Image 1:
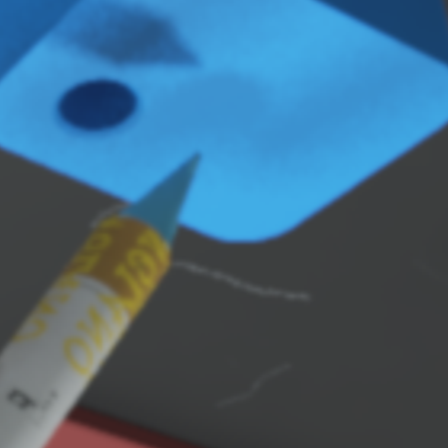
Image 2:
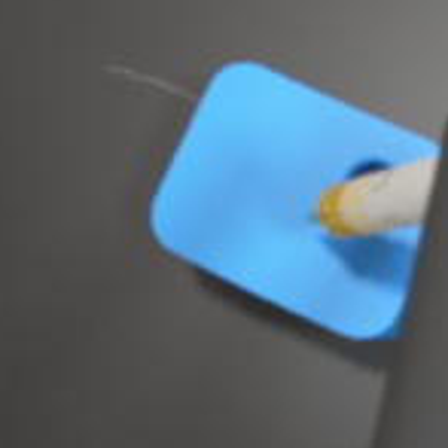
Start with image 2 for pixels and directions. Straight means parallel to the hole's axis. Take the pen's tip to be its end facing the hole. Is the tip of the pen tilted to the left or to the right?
The tip is tilted to the left.
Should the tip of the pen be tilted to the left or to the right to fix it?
The tip should be tilted to the right.
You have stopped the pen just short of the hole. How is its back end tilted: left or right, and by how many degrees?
Right, 30°
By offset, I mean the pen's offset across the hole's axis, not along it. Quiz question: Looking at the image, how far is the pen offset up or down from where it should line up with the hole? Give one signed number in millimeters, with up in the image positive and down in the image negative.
-7.4 mm
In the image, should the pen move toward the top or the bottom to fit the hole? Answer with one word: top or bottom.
top
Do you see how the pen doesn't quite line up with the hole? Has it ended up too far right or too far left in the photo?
It's ended up too far left.
